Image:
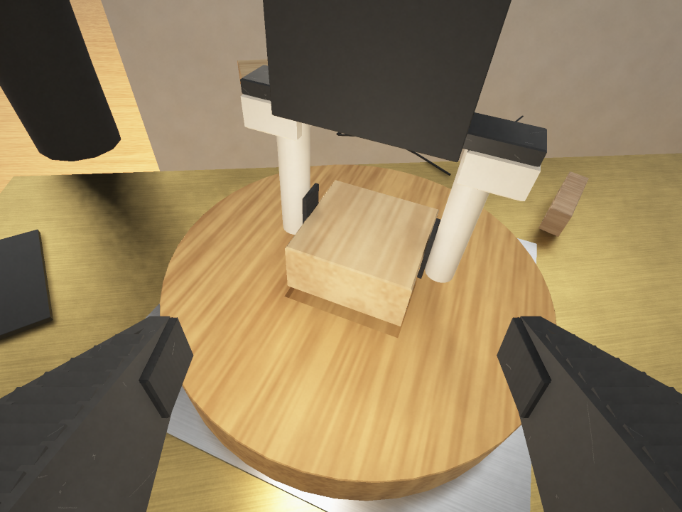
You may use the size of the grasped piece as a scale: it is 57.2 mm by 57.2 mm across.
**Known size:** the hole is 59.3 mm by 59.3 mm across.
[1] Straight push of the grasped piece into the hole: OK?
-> Yes. It's lined up and straight, so guide it straight in.
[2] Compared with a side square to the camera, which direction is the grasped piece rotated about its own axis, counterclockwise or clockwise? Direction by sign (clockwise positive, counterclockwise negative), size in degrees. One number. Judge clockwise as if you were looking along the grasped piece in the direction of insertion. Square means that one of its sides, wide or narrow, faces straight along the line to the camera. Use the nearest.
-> 13
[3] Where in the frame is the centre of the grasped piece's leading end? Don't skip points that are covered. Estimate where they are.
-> [362, 265]
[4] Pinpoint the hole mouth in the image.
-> [359, 274]
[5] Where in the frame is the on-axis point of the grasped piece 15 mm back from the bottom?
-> [365, 245]
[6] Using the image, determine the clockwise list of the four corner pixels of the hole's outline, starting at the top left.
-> [330, 225], [425, 255], [398, 338], [284, 296]
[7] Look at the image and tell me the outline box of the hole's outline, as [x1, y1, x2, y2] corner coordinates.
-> [284, 225, 425, 338]
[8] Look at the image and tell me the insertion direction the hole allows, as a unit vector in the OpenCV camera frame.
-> [-0.07, 0.69, 0.72]
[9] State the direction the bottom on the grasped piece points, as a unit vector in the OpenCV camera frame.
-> [-0.07, 0.69, 0.72]
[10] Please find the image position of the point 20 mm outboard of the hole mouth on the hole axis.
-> [363, 248]
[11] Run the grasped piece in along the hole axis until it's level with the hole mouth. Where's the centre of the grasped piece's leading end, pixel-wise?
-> [360, 274]
